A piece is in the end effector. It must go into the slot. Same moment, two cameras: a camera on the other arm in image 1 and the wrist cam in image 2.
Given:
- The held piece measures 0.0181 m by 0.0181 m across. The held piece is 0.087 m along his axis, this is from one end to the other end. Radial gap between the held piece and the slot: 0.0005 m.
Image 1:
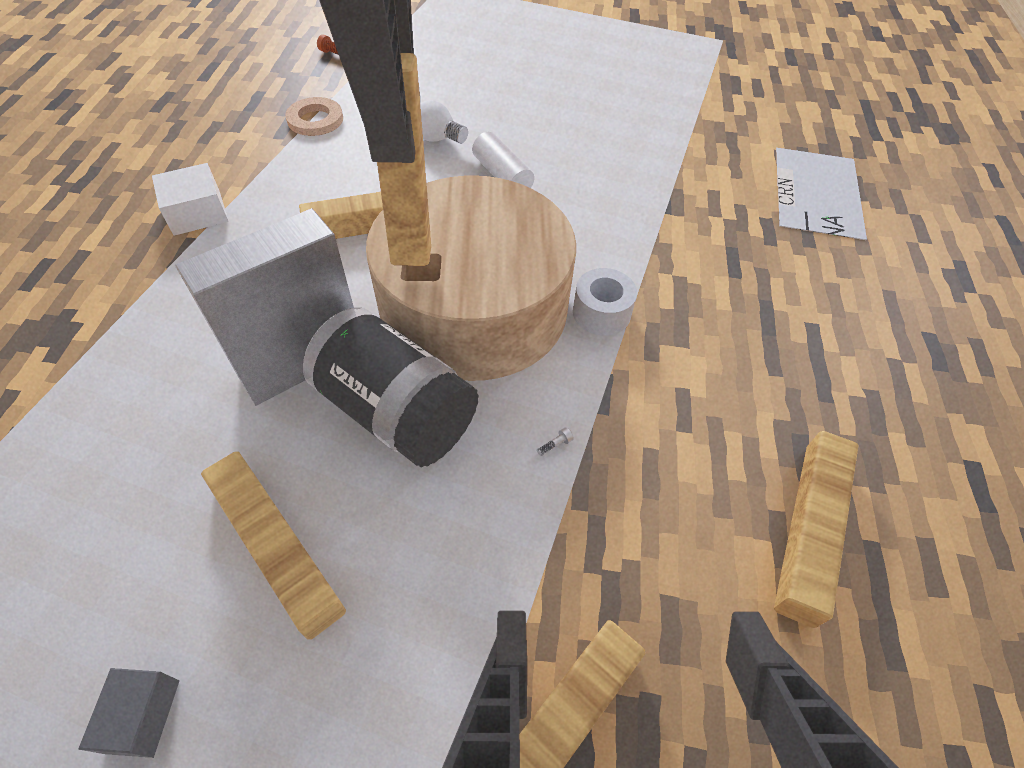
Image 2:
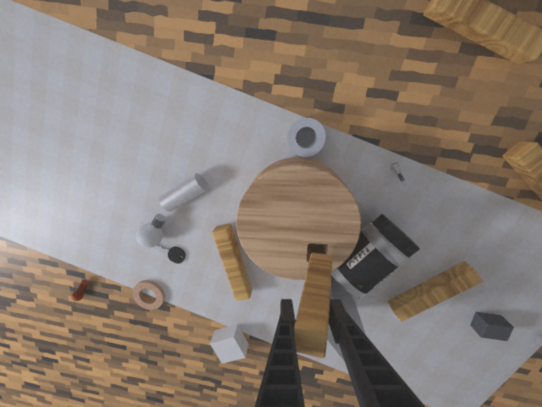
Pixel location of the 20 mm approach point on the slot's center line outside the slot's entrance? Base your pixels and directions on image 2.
(319, 265)
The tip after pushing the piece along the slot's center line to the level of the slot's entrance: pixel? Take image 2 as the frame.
(319, 257)
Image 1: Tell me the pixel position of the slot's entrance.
(421, 266)
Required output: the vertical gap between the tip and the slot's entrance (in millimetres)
10 mm
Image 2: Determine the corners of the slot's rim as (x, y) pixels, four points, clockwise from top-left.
(307, 243), (329, 244), (327, 263), (306, 262)
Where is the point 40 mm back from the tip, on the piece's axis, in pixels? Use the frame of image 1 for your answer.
(403, 176)
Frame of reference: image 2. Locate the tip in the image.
(320, 263)
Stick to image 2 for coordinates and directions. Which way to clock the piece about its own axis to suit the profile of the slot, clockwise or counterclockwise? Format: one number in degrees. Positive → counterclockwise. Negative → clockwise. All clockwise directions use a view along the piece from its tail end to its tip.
0
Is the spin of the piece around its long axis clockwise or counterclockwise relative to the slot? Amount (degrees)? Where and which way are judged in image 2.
0°
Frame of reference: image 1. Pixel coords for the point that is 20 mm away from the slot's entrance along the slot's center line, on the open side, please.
(417, 235)
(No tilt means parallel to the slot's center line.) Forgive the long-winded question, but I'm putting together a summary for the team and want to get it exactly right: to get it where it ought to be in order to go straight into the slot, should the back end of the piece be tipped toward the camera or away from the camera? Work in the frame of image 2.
Away
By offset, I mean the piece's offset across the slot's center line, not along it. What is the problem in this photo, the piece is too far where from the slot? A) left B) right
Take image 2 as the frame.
B
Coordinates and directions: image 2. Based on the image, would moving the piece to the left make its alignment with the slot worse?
No
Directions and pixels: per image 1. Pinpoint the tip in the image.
(411, 255)
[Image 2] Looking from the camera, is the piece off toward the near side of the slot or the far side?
Far side
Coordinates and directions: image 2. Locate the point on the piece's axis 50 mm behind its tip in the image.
(315, 300)
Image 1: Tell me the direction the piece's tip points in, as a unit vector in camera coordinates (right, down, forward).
[-0.03, 0.70, 0.72]
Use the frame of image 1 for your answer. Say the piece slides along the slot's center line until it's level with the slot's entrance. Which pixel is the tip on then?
(413, 270)
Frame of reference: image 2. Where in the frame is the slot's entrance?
(317, 253)
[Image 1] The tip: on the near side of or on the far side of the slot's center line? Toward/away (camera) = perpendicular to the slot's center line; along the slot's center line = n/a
near side
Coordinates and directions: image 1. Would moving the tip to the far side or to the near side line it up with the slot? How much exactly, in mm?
far side, 1 mm
